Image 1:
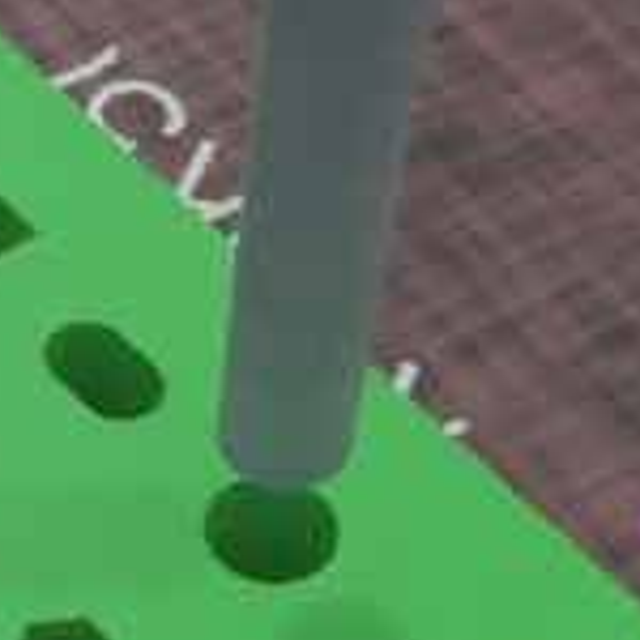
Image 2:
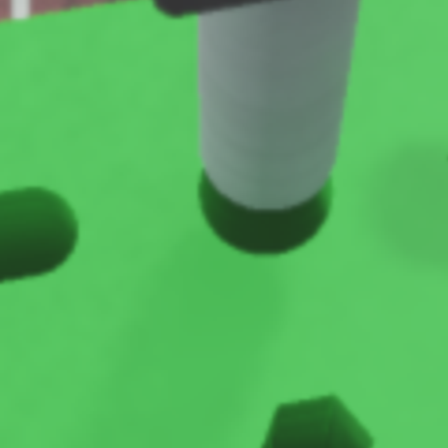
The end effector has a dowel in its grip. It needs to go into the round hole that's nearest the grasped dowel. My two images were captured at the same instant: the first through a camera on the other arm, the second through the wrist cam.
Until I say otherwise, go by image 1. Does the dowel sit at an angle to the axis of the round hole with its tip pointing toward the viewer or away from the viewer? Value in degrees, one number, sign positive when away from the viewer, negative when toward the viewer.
0

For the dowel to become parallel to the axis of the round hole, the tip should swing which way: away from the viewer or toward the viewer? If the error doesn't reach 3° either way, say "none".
none
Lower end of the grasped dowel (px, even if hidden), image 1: (283, 440)
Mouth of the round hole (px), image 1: (271, 529)
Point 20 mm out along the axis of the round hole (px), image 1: (302, 306)
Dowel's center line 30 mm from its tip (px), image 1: (340, 50)
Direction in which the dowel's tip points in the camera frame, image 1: [-0.03, 0.57, 0.82]
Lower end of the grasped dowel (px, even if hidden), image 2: (268, 145)
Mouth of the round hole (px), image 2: (265, 190)
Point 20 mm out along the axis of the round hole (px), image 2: (272, 75)
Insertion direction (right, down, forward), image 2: [-0.05, 0.43, 0.90]
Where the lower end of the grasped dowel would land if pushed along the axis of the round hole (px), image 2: (266, 190)
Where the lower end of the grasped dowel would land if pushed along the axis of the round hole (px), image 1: (271, 529)
